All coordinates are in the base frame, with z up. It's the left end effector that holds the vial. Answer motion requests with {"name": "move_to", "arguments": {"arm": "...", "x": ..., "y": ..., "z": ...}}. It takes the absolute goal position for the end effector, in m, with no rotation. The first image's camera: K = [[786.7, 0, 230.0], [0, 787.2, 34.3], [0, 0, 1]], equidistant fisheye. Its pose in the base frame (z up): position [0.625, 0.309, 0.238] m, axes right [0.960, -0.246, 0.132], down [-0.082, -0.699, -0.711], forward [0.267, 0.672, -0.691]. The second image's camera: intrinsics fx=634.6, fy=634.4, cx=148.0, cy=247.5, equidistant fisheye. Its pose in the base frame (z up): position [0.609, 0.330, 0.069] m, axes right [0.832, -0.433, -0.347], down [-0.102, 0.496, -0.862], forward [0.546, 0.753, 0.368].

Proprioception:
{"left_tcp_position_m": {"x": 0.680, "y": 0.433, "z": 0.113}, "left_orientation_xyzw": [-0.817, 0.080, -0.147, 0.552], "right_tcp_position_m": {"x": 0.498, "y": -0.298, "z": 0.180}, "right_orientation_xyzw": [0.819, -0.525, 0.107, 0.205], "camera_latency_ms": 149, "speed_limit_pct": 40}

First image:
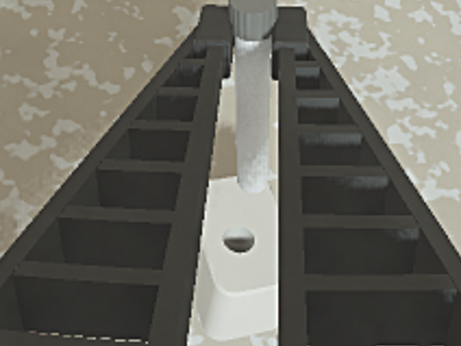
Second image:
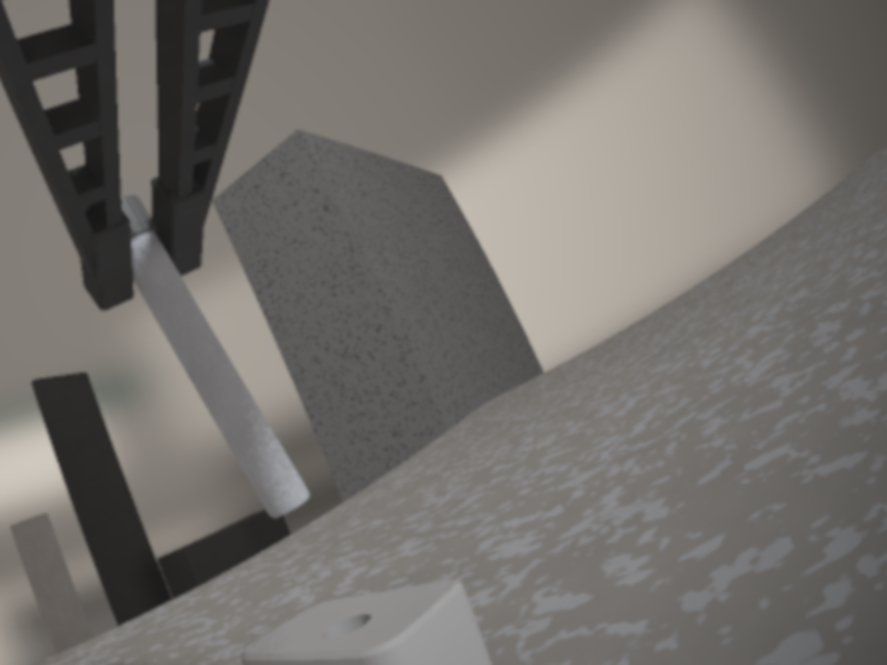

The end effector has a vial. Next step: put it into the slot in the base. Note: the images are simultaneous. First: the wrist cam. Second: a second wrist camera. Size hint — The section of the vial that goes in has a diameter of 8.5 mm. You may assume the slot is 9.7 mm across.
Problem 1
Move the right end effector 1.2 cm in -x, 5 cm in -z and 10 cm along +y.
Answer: {"name": "move_to", "arguments": {"arm": "right", "x": 0.486, "y": -0.198, "z": 0.130}}
